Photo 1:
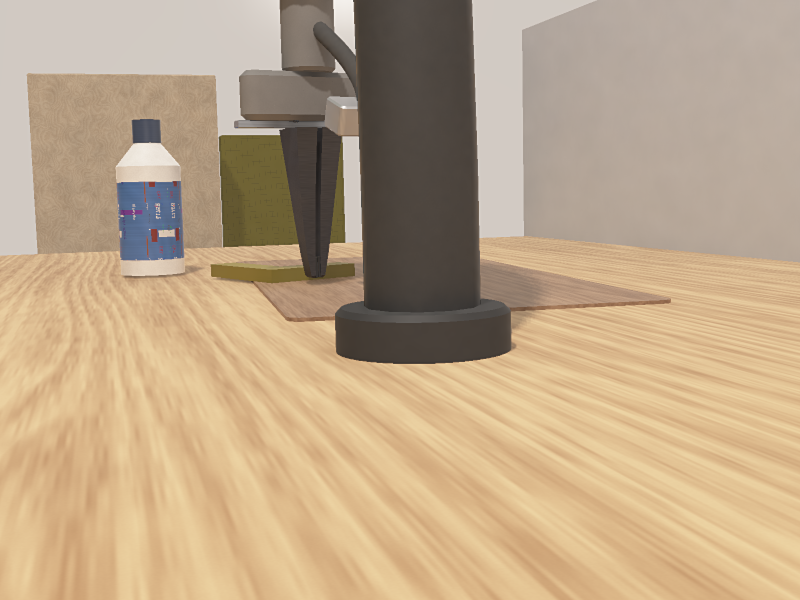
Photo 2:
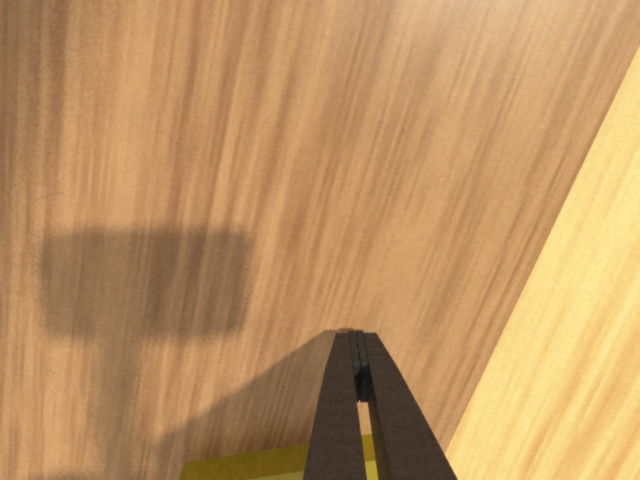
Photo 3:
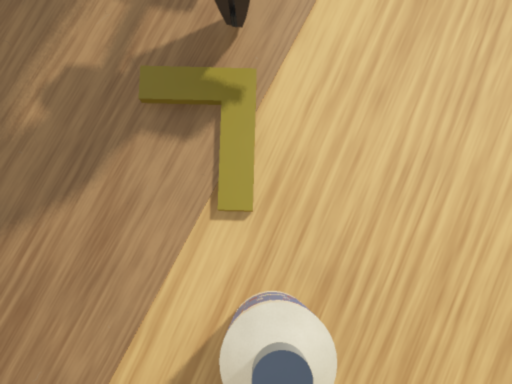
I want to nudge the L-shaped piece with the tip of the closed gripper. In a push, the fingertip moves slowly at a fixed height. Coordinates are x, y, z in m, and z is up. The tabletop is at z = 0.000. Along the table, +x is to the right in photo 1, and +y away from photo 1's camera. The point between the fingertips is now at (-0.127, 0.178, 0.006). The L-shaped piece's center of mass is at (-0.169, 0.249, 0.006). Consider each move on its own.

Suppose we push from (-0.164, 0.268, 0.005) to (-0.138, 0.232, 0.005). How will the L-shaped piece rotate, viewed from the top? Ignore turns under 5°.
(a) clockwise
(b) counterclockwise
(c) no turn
a

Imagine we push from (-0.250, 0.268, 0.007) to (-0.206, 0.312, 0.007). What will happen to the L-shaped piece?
It slides, and turns clockwise by about 30° (seen from above).

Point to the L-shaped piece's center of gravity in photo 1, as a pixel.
(276, 271)
